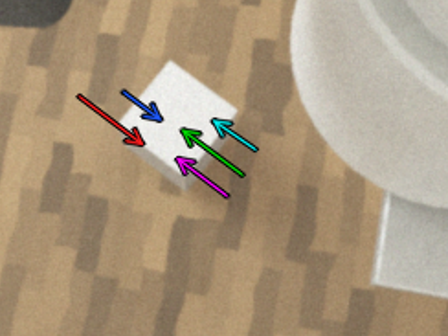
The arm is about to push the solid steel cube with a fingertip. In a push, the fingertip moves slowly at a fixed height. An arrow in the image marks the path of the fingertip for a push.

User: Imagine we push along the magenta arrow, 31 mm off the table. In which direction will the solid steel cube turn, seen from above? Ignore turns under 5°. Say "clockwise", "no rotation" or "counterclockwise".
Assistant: clockwise
